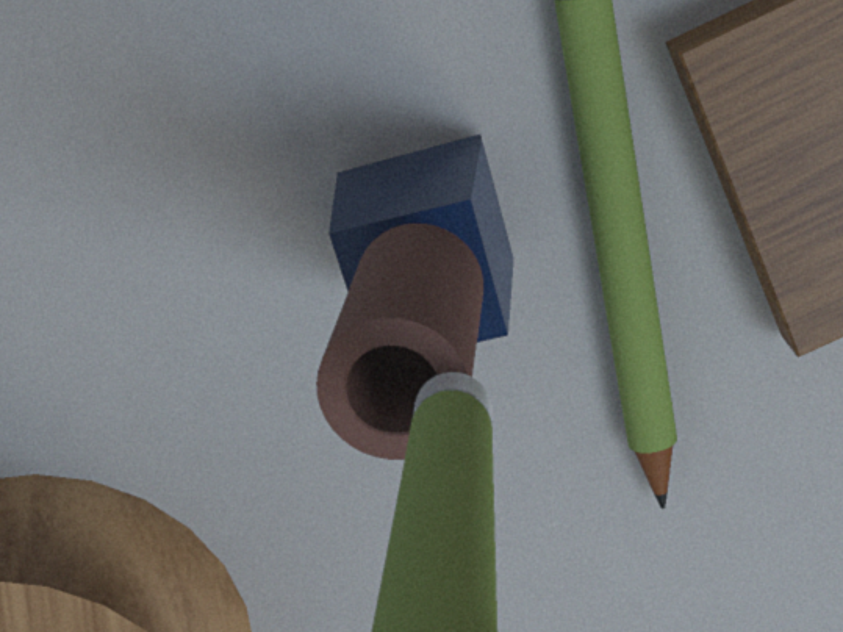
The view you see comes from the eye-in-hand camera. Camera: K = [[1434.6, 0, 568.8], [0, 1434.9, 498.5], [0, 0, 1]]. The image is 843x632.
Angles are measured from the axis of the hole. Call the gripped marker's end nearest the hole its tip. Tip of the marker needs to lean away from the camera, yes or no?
No
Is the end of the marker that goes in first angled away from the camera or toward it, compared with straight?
away
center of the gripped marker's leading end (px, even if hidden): [453, 408]
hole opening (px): [393, 390]
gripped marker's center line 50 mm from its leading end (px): [445, 505]
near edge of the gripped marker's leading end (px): [459, 378]
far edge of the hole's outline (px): [385, 432]
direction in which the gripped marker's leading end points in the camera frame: [-0.06, -0.29, 0.95]
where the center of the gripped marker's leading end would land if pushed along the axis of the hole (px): [454, 402]
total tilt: 10 degrees
